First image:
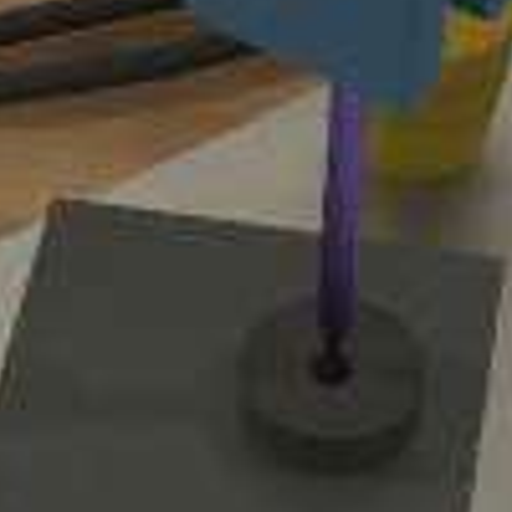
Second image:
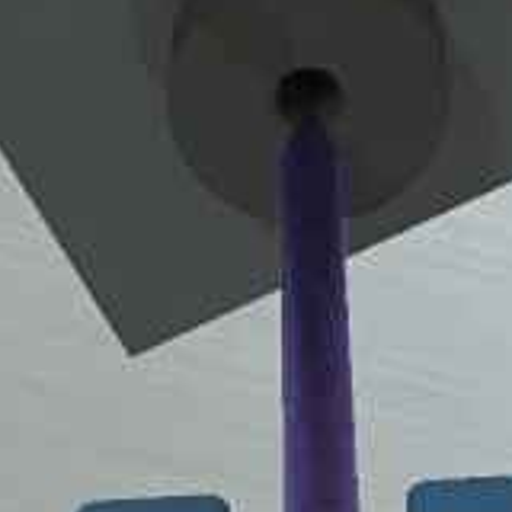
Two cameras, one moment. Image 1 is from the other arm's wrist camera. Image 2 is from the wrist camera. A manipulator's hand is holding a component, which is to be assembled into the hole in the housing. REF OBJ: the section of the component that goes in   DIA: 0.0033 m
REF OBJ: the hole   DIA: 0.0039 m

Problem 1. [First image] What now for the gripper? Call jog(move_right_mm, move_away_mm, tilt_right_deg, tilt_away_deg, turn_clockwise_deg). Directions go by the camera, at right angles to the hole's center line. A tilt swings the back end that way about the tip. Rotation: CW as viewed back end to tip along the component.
jog(0.1, 0.0, 0, 0, 0)
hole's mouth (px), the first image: [332, 365]
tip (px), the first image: [331, 355]
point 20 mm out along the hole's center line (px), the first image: [343, 209]
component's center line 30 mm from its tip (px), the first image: [349, 110]
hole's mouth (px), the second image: [309, 101]
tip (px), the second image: [308, 113]
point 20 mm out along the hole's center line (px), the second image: [314, 325]
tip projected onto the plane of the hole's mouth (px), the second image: [308, 100]
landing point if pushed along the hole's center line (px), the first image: [331, 365]
